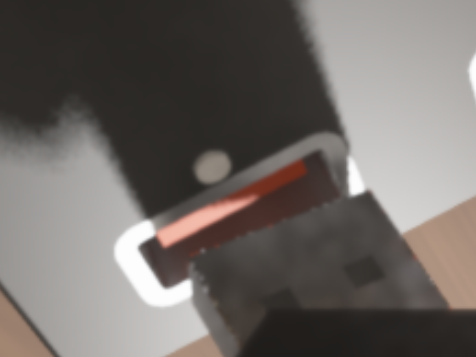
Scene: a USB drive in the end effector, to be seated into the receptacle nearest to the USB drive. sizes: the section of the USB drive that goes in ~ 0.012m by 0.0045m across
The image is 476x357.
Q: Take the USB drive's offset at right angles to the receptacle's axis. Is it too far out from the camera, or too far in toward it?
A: Too far out from the camera, 1.3 mm.
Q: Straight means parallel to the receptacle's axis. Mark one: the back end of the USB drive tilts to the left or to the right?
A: right
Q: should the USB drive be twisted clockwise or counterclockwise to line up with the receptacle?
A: counterclockwise
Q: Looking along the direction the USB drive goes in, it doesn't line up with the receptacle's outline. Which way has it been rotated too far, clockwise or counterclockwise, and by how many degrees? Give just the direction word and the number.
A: clockwise 16
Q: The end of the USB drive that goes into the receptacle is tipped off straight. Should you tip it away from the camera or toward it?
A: away
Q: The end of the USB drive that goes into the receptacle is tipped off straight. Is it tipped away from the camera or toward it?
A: toward
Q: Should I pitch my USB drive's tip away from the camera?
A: Yes.
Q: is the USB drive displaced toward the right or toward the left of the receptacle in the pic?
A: toward the right
